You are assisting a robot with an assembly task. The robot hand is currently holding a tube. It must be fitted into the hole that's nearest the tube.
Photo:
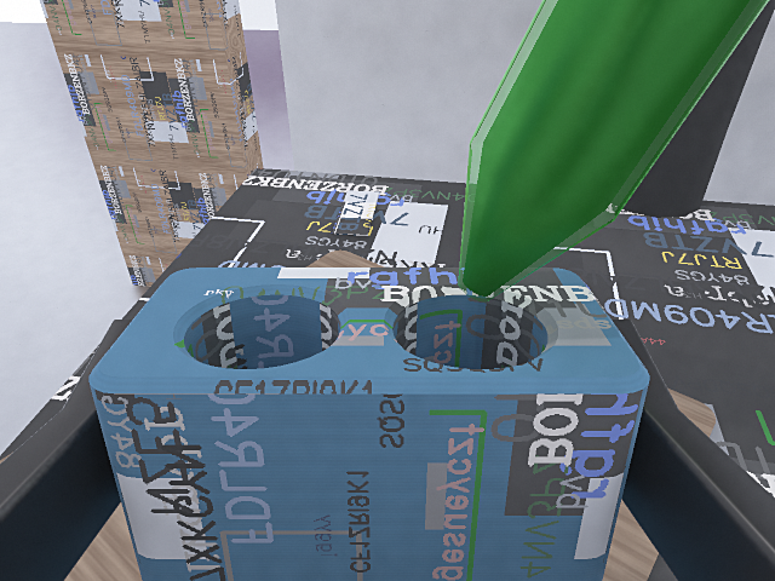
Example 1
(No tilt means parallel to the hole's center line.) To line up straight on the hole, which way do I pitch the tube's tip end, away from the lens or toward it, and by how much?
Toward the lens, 3°

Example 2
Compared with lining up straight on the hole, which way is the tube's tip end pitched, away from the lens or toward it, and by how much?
Away from the lens, 3°

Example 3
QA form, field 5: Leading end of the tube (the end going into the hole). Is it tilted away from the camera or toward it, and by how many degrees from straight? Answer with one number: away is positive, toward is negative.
3°

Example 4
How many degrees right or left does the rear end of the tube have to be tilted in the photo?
24° left.

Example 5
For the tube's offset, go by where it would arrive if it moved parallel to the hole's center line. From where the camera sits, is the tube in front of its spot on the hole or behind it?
behind

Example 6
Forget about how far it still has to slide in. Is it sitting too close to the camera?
No

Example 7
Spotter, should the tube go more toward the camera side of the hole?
Yes
